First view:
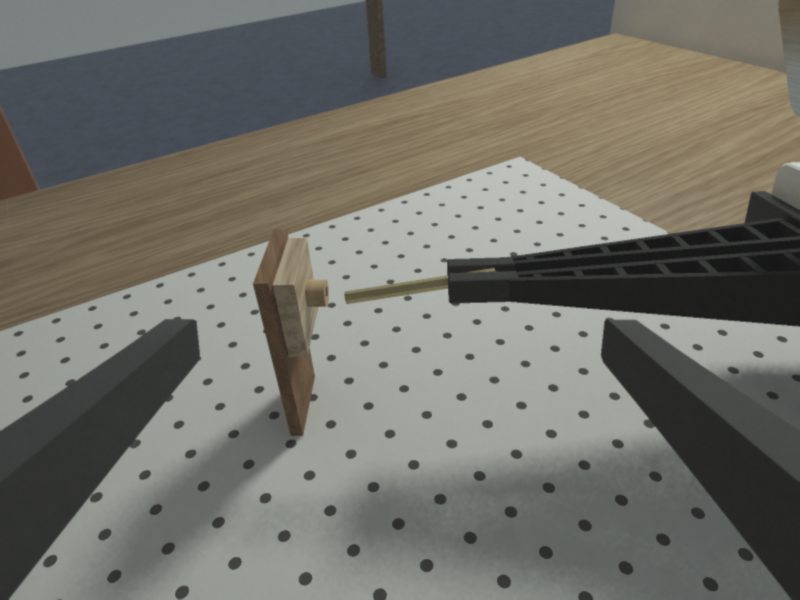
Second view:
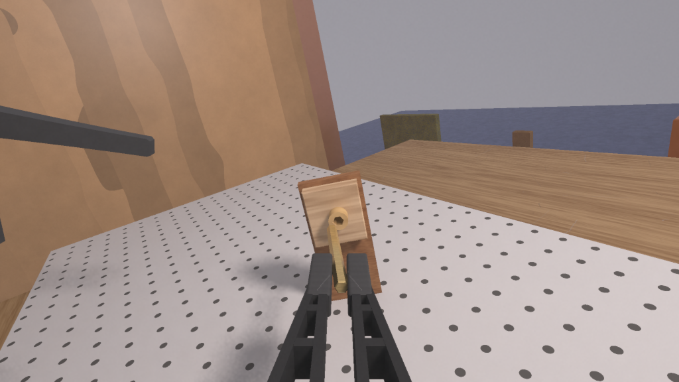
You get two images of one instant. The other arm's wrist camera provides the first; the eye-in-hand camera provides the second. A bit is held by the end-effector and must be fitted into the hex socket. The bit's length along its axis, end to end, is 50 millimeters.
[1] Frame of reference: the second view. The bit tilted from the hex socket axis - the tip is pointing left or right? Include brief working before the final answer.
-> Tip at [331, 228]
50 mm back along its center line: [341, 286]
If it were straight, that would be at [328, 303]
The difference has a component of 12.9 px right
At about 3.3 px/mm, that's 12.9 / 3.3 = 3.9 mm
Its tail end leans asin(3.9 / 50) = 4° that way, so its tip points left
=> left
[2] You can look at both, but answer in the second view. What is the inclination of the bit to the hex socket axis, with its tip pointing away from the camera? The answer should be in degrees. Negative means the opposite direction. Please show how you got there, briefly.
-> Tip at [331, 228]
50 mm back along its center line: [341, 286]
If it were straight, that would be at [328, 303]
The difference has a component of 15.4 px toward the camera
At about 2.74 px/mm, that's 15.4 / 2.74 = 5.6 mm
Its tail end leans asin(5.6 / 50) = 6° that way, so its tip points away from the camera
=> 6
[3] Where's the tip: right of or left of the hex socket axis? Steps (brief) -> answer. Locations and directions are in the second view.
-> Tip at [331, 228], hex socket at [338, 221]
Gap along the axis ≈ 6.6 mm
Pushed straight in, it lands at [331, 222]
Its miss has a component of 6.3 px left
Scale that way ≈ 2.15 px/mm
Offset = 6.3 / 2.15 = 2.9 mm
=> left
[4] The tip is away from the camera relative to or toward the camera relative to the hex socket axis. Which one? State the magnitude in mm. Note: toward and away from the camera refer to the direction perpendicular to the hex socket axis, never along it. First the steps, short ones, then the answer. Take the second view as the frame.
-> The second view: tip at [331, 228], hex socket at [338, 221]
The first view: tip at [345, 297], hex socket at [326, 293]
Let g be the gap along the axis, d the offset away from the second view's camera, and s the offset to the right in the second view
s ≈ -2.9 mm
In the second view it looks 3.3 mm out along the axis: 0.43 g + 0.9 d + 0.02 s = 3.3
In the first view it looks 6.1 mm out along the axis: 0.98 g + 0.07 d + 0.16 s = 6.1
Solving: g = 6.7 mm, d = 0.5 mm
=> 0.5 mm away
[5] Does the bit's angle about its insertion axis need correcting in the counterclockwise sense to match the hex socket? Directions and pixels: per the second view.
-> Yes.
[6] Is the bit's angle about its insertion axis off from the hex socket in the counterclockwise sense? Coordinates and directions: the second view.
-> No.
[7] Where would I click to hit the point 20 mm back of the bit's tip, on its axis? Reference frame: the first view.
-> [404, 288]
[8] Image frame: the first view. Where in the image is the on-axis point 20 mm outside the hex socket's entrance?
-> [385, 291]
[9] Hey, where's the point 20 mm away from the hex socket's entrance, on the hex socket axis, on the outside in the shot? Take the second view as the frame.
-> [338, 242]
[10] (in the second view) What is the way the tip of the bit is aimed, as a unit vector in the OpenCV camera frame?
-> [-0.08, -0.24, 0.97]
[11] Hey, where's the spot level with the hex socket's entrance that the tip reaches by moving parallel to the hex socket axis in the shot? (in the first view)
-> [325, 298]
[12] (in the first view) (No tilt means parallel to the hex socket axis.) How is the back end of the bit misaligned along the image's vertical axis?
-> Tilted up
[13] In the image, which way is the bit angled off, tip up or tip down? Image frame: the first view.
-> Tip down
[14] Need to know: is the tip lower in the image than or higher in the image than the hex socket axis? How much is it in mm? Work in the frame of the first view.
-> 1.8 mm lower
